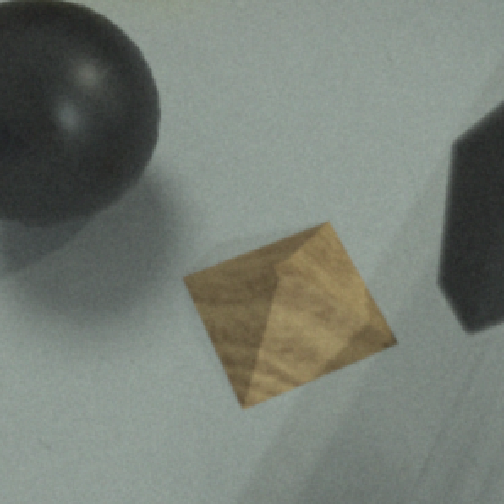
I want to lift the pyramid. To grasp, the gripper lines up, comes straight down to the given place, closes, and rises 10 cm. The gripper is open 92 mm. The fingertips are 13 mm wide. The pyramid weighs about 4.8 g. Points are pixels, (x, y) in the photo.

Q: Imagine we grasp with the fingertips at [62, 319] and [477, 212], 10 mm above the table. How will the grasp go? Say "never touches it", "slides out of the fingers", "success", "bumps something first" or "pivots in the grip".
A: slides out of the fingers
